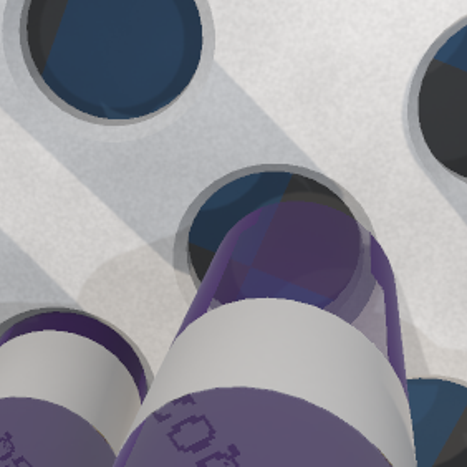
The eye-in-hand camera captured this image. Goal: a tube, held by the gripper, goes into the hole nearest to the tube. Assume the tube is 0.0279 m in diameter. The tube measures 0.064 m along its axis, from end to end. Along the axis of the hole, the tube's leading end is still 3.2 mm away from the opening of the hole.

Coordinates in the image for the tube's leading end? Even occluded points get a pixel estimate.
(301, 285)

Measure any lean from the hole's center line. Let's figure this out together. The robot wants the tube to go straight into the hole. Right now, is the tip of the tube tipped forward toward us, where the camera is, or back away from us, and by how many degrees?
Back away from us, 4 degrees.

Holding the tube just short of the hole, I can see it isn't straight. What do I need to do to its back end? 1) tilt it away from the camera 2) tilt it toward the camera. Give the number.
1

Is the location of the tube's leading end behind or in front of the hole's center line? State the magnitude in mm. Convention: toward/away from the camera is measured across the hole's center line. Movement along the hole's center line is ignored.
2.9 mm behind

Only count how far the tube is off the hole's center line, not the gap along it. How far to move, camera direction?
2.9 mm toward the camera.

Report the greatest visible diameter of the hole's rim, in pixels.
180

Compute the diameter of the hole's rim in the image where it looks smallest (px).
164

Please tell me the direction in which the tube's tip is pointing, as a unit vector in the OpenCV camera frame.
[0.23, -0.15, 0.96]

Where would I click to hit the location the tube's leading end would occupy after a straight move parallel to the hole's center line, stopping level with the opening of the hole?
(300, 275)

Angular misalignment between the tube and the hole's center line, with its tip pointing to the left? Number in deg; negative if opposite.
-8

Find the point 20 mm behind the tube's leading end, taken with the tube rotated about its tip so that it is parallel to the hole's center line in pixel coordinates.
(313, 366)

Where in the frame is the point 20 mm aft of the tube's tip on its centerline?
(289, 357)

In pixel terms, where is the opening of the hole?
(274, 260)

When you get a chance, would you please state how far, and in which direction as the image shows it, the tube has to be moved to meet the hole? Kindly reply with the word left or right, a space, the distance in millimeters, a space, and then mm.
left 3.7 mm

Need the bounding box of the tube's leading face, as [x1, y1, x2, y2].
[221, 208, 386, 361]

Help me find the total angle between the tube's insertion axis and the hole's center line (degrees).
9
